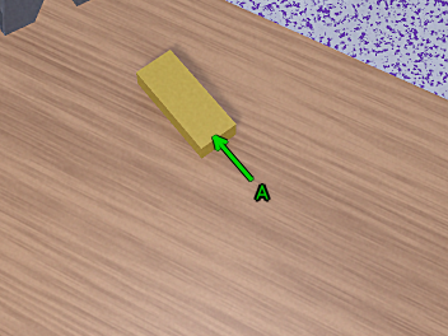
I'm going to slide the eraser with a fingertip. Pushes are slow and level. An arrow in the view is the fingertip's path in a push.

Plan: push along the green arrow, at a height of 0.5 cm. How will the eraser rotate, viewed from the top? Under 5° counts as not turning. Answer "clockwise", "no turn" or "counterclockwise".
no turn
